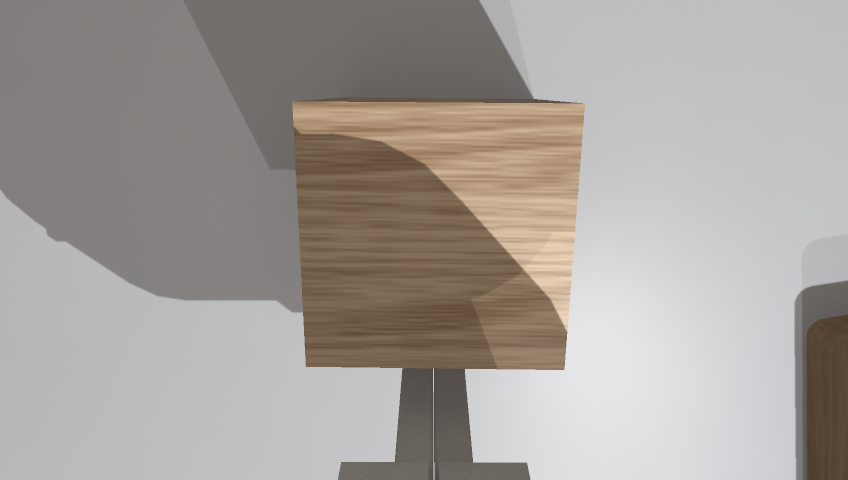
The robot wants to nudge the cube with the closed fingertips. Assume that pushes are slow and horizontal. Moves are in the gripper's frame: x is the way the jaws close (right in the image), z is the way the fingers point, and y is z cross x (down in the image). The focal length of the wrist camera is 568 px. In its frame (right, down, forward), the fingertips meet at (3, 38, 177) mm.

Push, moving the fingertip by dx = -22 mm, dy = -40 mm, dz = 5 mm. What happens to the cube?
It slides, and turns clockwise by about 30° (seen from above).

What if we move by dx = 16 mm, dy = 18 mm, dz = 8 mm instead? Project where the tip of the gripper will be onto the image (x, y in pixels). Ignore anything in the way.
(479, 392)
